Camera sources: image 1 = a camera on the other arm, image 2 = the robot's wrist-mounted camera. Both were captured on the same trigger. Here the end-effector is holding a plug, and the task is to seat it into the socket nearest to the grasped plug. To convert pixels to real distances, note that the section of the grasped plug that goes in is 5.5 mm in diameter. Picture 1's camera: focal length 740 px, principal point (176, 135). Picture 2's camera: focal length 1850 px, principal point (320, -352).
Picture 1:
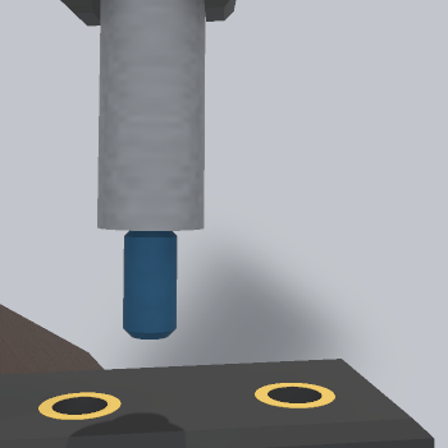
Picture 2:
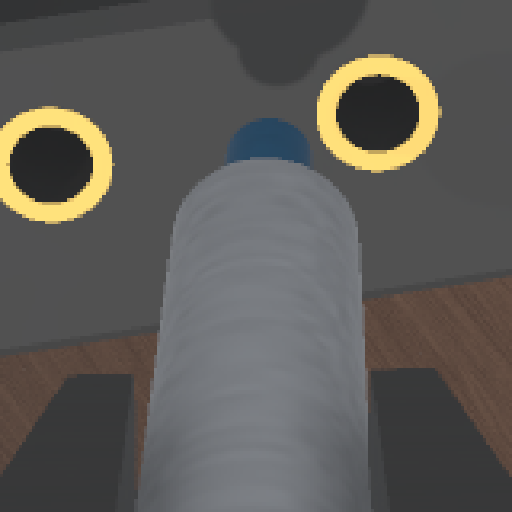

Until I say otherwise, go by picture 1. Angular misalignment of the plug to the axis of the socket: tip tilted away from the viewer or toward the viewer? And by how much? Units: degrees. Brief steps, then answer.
If it were straight, the plug would be seen about 77° from end-on
It's seen about 79° from end-on
Its rear end leans 79 - 77 = 2° away from the viewer, so its tip points toward the viewer
=> 2° toward

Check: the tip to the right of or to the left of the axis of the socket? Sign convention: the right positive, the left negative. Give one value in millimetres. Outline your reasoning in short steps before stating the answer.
Tip at (149, 335), socket at (79, 405)
Gap along the axis ≈ 7.4 mm
Pushed straight in, it lands at (151, 408)
Its miss has a component of 71.0 px to the right
Scale that way ≈ 9.77 px/mm
Offset = 71.0 / 9.77 = 7.3 mm
=> 7.3

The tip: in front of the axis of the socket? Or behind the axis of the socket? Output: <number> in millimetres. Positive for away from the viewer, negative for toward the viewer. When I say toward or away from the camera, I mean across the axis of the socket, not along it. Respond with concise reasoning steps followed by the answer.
Picture 1: tip at (149, 335), socket at (79, 405)
Picture 2: tip at (269, 151), socket at (378, 113)
Let g be the gap along the axis, d the offset away from picture 1's camera, and s the offset to the right in picture 1
s ≈ 7.3 mm
In picture 1 it looks 6.3 mm out along the axis: 0.95 g + 0.31 d - 0.01 s = 6.3
In picture 2 it looks 1.4 mm out along the axis: 0.43 g + 0.9 d + 0.01 s = 1.4
Solving: g = 7.4 mm, d = -2.1 mm
=> -2.1
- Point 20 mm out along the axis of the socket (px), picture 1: (77, 213)
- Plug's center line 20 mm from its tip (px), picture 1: (151, 141)
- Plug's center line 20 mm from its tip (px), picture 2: (261, 333)
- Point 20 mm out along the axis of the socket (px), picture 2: (399, 264)
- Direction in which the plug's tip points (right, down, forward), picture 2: [-0.01, -0.23, 0.97]
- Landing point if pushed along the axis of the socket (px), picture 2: (268, 101)
